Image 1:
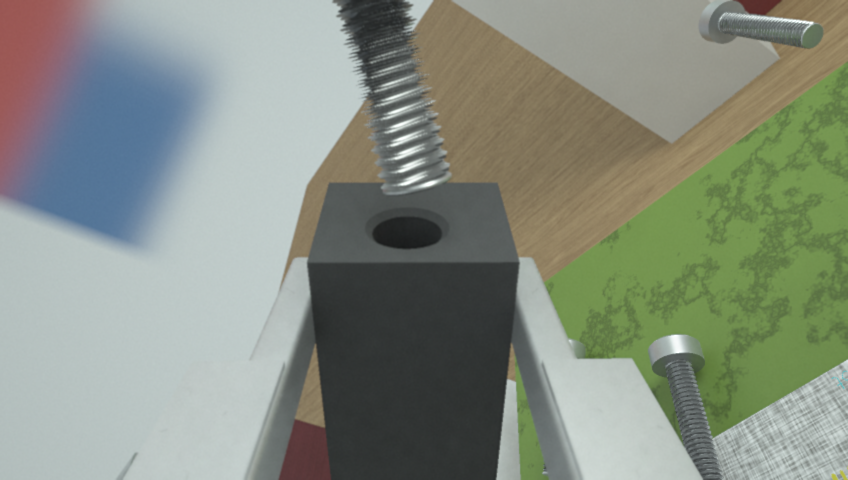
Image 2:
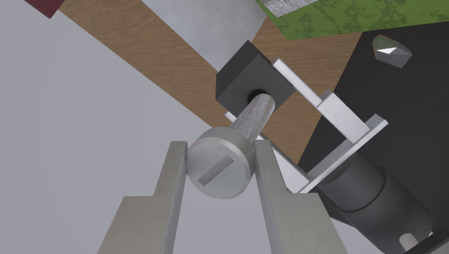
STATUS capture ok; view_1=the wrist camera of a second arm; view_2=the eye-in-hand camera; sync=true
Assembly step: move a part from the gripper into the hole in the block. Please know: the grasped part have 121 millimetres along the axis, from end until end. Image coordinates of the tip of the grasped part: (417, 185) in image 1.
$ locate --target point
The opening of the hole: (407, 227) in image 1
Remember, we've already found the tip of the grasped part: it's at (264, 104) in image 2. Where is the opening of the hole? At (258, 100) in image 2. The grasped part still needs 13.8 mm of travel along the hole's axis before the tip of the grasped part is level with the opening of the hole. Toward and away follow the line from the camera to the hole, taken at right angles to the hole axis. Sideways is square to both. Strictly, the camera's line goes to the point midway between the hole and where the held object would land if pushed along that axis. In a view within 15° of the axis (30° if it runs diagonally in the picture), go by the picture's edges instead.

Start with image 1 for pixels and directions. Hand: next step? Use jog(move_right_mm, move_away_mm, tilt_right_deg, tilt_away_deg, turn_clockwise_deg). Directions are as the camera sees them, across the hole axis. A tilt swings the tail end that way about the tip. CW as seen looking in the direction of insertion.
jog(-3.0, 1.5, 14, -15, 0)

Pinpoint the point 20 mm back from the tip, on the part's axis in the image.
(400, 113)

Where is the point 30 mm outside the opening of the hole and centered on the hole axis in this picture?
(406, 126)

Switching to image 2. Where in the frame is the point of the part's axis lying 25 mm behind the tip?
(257, 113)

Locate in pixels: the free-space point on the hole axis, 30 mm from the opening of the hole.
(262, 111)

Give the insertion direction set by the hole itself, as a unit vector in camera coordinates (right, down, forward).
[-0.02, -0.38, 0.92]

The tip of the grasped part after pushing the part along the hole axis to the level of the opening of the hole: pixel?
(262, 99)

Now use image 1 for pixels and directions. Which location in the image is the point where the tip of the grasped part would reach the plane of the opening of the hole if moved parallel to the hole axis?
(417, 229)
